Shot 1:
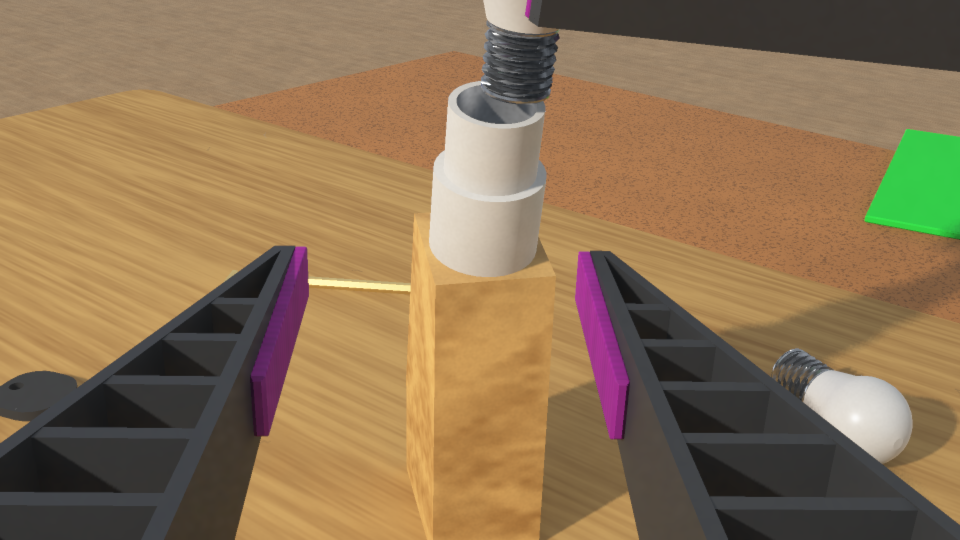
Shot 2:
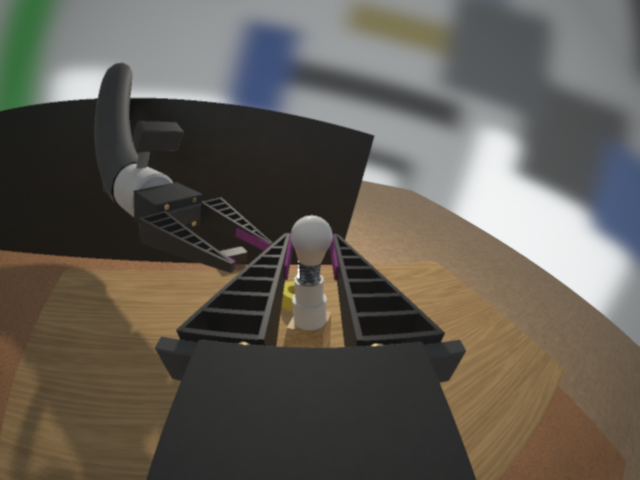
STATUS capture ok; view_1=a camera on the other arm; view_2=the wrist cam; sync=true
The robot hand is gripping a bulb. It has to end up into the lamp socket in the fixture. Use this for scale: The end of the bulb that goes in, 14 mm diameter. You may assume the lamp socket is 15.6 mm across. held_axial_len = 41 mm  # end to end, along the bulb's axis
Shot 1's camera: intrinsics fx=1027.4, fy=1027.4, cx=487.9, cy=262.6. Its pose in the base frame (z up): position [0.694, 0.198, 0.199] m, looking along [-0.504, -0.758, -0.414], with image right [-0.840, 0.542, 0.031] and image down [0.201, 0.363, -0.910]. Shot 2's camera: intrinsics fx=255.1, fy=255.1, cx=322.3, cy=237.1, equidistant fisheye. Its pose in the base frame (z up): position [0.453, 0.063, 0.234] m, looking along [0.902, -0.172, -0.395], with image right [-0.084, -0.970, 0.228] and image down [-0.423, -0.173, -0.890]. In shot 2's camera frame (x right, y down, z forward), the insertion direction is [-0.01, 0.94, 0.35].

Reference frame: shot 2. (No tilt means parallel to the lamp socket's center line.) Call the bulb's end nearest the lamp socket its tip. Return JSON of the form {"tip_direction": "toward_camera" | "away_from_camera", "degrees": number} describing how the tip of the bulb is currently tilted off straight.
{"tip_direction": "away_from_camera", "degrees": 4}
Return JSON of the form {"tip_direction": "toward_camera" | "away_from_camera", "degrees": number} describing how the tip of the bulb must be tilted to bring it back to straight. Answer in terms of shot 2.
{"tip_direction": "toward_camera", "degrees": 4}
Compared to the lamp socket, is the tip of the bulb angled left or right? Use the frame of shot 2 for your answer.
Left.
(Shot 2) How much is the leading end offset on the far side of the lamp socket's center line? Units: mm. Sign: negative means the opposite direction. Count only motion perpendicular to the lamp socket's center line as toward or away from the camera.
-3.8
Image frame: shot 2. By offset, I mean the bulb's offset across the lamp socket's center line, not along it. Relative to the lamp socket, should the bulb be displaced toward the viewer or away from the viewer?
Away from the viewer
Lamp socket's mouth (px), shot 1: (496, 103)
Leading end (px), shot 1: (515, 91)
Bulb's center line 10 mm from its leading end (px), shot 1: (521, 41)
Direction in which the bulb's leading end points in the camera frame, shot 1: [-0.10, 0.84, 0.53]
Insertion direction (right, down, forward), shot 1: [-0.08, 0.79, 0.60]
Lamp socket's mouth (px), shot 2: (308, 279)
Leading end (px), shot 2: (308, 279)
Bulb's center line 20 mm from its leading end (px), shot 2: (310, 250)
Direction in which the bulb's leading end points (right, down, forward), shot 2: [-0.08, 0.91, 0.41]
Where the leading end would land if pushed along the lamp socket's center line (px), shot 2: (308, 282)
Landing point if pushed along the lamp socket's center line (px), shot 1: (514, 100)
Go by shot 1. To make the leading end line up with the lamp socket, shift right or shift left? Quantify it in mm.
3.3 mm left
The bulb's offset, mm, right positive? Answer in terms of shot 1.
3.3 mm
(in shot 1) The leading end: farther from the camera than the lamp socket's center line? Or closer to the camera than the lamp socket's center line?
Farther
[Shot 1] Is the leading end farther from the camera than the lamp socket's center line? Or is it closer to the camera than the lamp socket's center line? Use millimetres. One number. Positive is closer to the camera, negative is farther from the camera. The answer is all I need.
-2.0
